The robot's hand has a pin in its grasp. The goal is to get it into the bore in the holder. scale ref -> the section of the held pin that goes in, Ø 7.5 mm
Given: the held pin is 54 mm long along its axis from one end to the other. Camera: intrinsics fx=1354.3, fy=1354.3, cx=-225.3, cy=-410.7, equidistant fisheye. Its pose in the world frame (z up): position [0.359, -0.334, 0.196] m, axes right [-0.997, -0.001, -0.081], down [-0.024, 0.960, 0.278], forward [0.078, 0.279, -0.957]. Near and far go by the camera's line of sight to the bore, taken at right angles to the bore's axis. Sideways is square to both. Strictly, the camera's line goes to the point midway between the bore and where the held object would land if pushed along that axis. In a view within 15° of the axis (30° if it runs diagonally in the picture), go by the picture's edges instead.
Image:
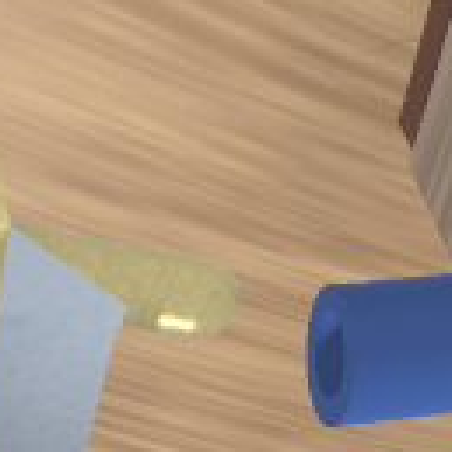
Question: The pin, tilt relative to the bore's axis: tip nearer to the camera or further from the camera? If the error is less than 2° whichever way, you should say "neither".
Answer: Nearer

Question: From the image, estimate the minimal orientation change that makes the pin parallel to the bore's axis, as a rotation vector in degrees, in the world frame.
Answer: [0, -17, 1]

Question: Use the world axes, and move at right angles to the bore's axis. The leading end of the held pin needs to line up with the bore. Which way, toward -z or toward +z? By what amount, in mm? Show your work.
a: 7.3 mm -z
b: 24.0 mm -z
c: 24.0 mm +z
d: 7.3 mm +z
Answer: Move toward the bottom of the picture ≈ 5.2 mm, along [0.00, 0.67, 0.74]
Move further from the camera ≈ -5.1 mm, along [0.00, 0.74, -0.67]
z: 5.2 × 0.74 + -5.1 × -0.67 = 7.3 mm
Answer: d

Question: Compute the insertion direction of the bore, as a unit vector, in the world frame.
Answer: [-1.00, 0.00, 0.00]

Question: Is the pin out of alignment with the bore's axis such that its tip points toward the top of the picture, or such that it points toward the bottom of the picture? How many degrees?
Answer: Down, 13°

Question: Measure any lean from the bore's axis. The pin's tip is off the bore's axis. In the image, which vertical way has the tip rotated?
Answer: Down

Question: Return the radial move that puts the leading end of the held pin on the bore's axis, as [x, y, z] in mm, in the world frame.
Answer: [0.0, -0.3, 7.3]

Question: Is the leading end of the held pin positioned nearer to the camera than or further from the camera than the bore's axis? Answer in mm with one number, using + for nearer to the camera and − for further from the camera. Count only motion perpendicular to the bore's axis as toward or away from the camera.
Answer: -5.1

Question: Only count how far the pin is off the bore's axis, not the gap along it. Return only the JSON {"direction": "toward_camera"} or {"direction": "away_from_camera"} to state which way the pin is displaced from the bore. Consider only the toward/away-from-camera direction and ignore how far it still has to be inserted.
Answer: {"direction": "away_from_camera"}

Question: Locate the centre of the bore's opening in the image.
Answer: x=329, y=356

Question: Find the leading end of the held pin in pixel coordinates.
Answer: x=236, y=304

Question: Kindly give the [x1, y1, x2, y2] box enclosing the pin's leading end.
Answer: [232, 286, 241, 323]

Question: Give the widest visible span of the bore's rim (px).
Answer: 87 px

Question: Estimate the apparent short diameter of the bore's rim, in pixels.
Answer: 29 px

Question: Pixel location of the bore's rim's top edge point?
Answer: x=329, y=312

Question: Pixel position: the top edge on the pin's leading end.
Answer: x=241, y=286

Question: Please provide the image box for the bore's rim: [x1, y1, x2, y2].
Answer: [315, 312, 344, 399]

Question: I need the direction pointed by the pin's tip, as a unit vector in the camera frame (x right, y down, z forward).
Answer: [0.93, 0.12, -0.35]

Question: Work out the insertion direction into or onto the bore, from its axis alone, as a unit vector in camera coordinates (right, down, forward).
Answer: [1.00, 0.03, -0.08]

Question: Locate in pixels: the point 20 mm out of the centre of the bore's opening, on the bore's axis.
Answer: x=98, y=369

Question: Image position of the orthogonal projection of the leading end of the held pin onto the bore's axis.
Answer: x=253, y=362

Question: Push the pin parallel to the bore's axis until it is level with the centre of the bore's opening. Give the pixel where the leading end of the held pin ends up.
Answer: x=310, y=300
